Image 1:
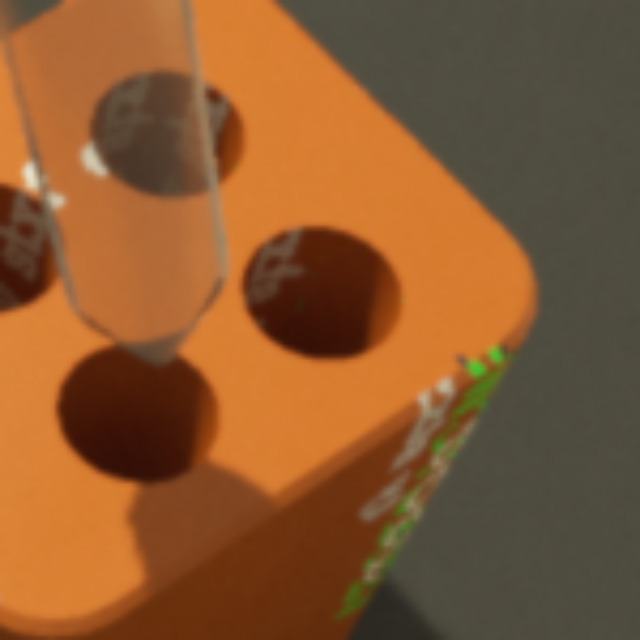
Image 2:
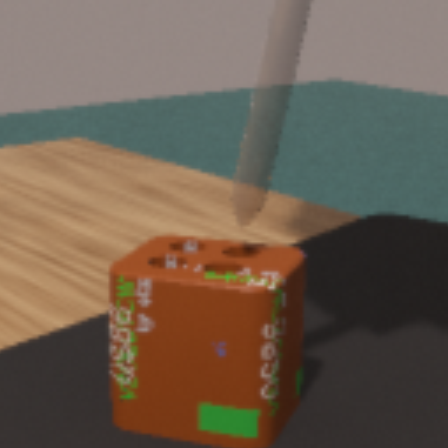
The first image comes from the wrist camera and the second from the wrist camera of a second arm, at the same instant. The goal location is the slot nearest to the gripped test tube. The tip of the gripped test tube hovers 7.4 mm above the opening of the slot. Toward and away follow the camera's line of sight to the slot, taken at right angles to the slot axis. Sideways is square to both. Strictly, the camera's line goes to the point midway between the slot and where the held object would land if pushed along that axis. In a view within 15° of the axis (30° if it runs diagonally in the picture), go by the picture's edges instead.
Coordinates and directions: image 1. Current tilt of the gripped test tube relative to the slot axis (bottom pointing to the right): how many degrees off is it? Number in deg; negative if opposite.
16
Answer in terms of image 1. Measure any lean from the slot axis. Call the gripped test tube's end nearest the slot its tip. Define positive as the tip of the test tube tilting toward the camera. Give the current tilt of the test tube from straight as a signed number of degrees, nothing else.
-7
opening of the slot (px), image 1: (138, 412)
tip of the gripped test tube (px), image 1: (160, 347)
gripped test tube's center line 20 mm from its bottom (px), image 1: (121, 152)
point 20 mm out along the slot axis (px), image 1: (204, 221)
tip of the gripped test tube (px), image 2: (241, 226)
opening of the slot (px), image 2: (241, 252)
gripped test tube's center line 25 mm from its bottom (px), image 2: (260, 144)
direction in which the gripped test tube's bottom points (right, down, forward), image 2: [-0.16, 0.89, 0.42]
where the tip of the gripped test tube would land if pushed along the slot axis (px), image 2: (241, 252)
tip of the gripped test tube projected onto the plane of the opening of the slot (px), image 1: (138, 412)
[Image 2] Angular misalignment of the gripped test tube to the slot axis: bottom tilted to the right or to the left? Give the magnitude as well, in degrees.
11° left
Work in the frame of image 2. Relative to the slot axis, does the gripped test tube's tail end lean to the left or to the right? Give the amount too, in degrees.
11° right
